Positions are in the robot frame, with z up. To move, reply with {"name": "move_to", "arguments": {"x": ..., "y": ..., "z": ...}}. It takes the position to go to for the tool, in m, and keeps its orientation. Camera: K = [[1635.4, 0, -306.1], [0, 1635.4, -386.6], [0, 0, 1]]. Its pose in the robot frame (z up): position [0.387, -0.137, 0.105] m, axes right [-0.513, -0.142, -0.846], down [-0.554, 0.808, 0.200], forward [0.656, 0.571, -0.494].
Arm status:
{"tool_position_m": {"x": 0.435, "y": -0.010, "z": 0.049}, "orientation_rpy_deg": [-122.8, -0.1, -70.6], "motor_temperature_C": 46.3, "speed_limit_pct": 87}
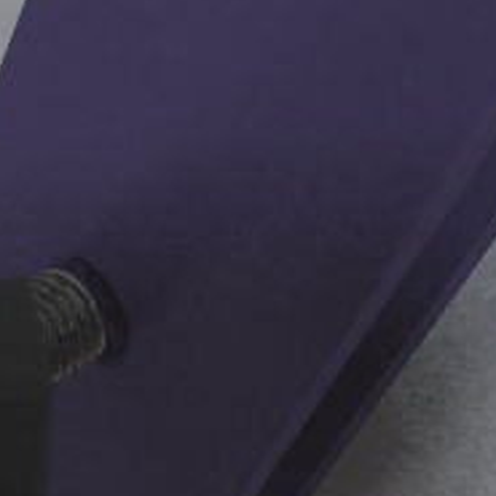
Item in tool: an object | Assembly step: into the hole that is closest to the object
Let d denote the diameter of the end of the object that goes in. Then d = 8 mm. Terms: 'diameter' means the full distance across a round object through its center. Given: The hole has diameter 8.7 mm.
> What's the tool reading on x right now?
0.435 m

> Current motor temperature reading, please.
46.3 C

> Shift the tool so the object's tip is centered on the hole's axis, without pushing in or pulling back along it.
{"name": "move_to", "arguments": {"x": 0.435, "y": -0.010, "z": 0.049}}
